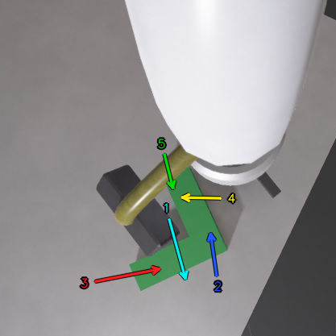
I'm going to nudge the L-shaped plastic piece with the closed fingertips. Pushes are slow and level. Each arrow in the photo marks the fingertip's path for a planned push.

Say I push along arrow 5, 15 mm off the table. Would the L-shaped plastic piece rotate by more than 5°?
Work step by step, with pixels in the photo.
The push goes from [164, 154] to [172, 188].
In the photo, it goes mostly down.
The center of mass is at [184, 233].
The push's line passes through the center of mass.
Pushing down, through the center of mass, slides it with almost no turn.
Answer: No
